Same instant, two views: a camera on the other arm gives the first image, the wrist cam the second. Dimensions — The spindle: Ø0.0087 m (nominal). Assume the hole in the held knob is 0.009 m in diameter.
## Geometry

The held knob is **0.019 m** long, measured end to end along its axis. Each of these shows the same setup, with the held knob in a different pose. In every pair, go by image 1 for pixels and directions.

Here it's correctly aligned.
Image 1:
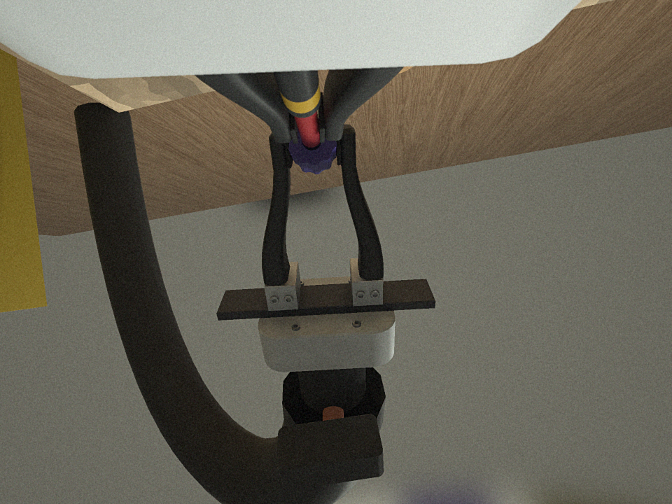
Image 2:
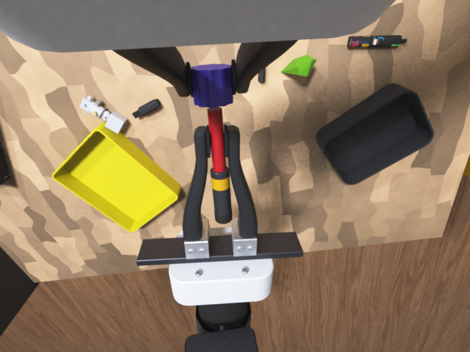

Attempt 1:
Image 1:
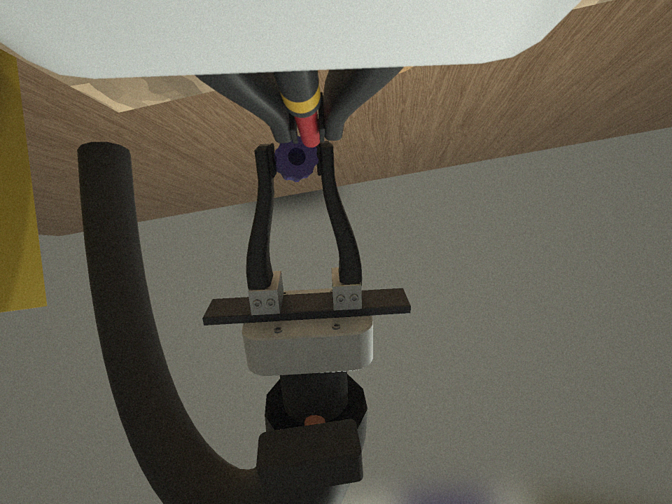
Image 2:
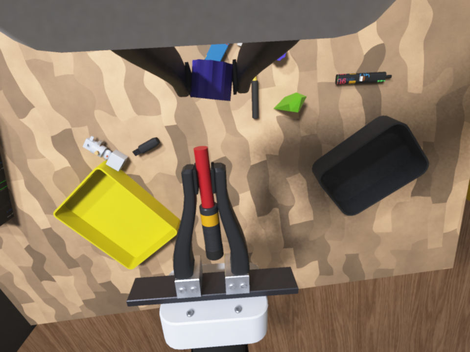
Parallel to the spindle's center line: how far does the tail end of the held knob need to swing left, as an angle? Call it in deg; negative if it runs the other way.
-8

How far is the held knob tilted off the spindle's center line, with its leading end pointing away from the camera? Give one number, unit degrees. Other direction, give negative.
-9

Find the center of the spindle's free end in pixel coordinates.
(311, 137)

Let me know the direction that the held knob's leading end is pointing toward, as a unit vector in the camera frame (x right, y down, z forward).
[0.18, 0.11, -0.98]
